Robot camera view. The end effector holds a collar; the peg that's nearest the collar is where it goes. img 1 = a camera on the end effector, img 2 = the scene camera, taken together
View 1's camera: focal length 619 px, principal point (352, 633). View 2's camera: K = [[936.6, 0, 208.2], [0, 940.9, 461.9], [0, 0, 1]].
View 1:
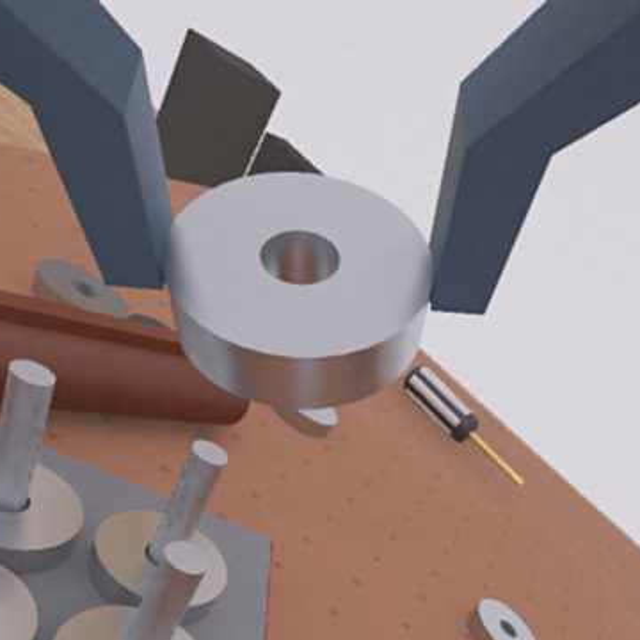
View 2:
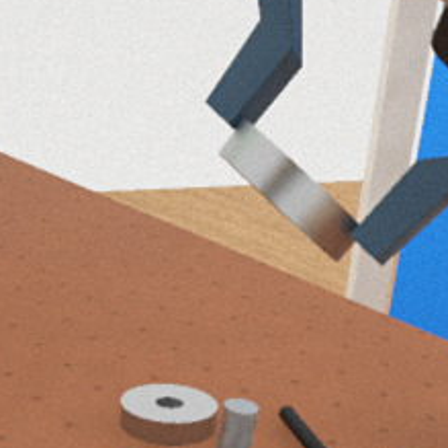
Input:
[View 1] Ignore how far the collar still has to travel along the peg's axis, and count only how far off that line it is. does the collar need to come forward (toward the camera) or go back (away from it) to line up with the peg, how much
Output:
forward, 1.1 mm
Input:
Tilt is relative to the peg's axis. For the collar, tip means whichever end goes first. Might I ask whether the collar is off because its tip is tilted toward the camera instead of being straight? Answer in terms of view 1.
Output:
No
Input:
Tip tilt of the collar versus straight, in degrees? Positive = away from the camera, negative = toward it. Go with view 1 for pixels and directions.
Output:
+26°
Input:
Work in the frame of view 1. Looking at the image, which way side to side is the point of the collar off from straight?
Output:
Right
